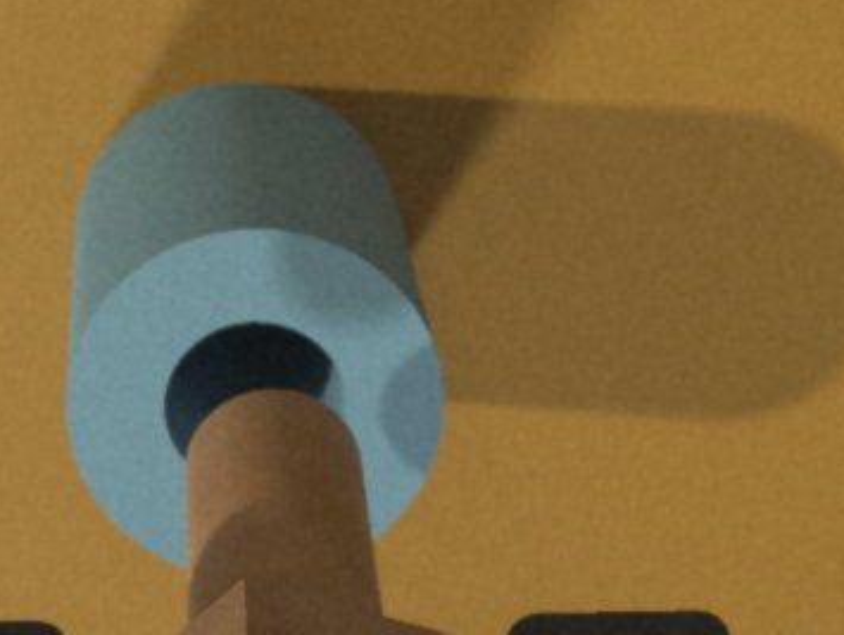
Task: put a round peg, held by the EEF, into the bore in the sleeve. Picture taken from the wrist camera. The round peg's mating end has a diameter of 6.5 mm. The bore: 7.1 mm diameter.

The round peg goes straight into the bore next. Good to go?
Yes. It's lined up and straight, so push it straight in.

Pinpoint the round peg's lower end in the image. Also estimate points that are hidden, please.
(273, 460)

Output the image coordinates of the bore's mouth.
(255, 406)

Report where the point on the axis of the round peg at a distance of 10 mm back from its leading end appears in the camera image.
(284, 619)

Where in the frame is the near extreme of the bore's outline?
(245, 322)

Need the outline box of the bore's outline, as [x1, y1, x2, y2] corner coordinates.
[164, 322, 346, 490]

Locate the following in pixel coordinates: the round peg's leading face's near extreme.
(265, 397)

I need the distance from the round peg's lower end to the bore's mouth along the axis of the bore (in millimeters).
5 mm

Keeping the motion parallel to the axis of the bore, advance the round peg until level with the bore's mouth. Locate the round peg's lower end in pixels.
(265, 394)

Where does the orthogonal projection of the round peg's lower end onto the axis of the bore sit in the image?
(262, 473)

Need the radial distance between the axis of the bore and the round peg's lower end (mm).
1 mm
